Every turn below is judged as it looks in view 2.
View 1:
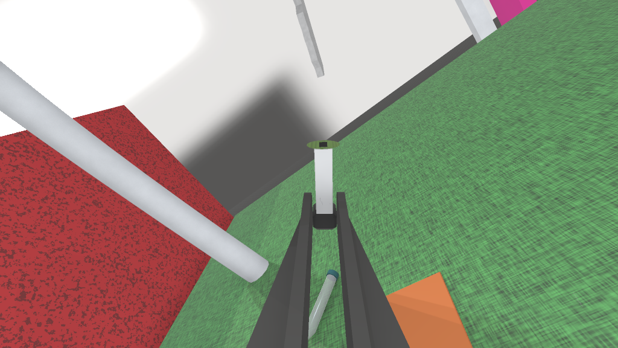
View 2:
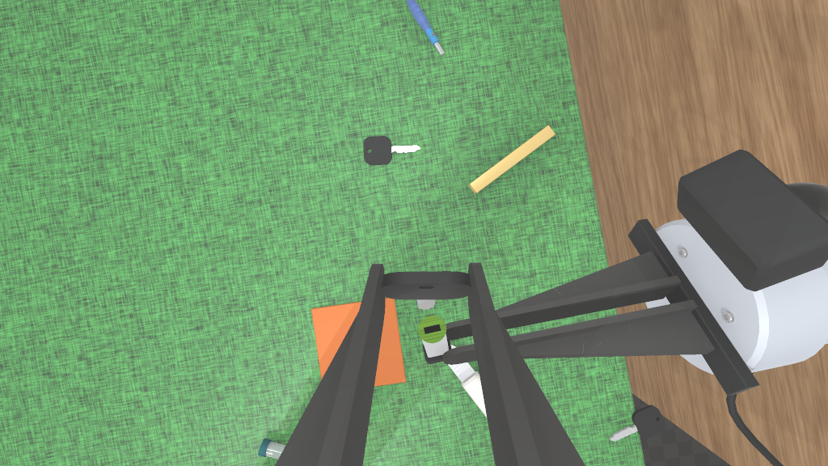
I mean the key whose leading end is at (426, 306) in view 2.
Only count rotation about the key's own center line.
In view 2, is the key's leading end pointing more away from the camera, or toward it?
Away
